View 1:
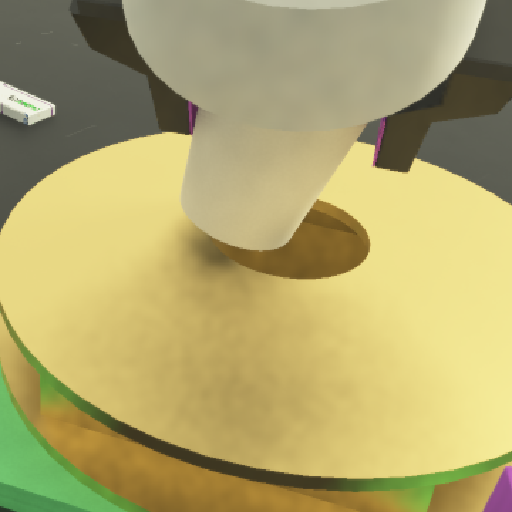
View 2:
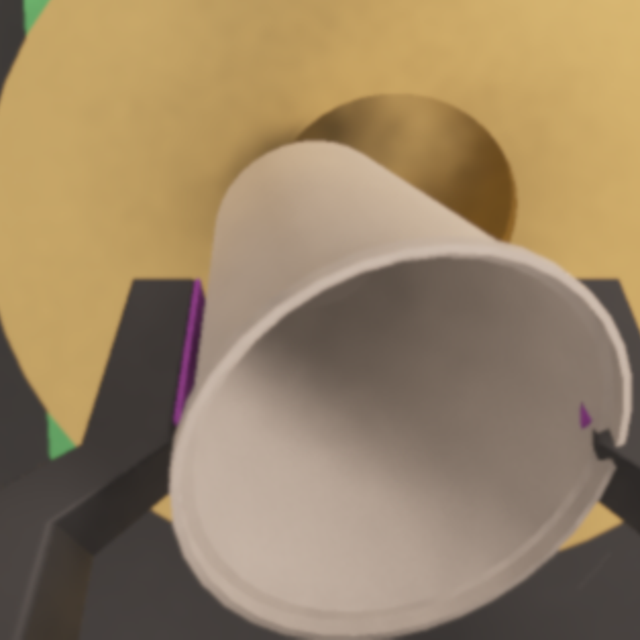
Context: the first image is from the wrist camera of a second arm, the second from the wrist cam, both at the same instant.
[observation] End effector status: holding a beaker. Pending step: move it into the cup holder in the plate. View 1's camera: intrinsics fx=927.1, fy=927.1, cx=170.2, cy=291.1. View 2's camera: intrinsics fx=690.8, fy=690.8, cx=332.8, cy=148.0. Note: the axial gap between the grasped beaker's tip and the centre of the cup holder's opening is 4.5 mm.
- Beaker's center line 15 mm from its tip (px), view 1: [253, 173]
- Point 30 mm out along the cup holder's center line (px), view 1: [303, 146]
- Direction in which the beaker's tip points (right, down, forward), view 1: [-0.29, 0.75, 0.60]
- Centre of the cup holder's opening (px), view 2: [392, 213]
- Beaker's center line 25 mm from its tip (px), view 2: [339, 294]
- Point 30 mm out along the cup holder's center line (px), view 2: [407, 291]
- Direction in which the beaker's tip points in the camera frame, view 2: [-0.23, -0.32, 0.92]
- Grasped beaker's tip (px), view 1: [236, 212]
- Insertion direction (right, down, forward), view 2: [0.00, -0.34, 0.94]
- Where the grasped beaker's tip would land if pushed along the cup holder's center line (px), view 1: [234, 225]
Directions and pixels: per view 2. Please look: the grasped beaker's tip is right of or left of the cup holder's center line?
Left
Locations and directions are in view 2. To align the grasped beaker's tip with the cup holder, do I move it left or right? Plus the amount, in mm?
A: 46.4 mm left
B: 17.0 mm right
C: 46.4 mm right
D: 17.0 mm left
B
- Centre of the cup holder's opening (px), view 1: [288, 232]
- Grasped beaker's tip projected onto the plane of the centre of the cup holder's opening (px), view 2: [309, 220]
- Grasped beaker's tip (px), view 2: [309, 229]
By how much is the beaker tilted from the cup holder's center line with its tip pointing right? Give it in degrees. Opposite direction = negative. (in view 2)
-13
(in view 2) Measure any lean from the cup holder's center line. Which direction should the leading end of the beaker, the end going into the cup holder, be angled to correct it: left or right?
right
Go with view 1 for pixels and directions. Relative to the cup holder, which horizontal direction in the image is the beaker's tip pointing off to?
Left
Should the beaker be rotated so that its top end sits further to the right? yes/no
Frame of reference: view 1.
no
